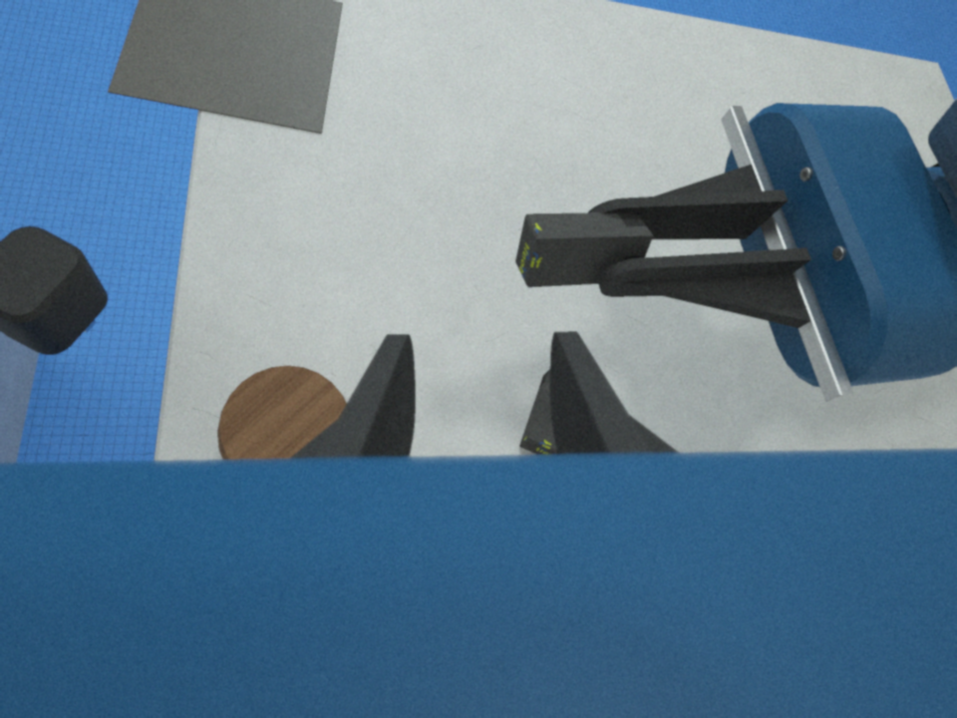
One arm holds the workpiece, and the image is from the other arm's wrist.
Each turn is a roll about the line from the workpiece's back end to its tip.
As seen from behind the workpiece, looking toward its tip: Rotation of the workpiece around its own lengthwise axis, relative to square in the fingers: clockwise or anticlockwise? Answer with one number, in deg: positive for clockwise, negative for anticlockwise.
23
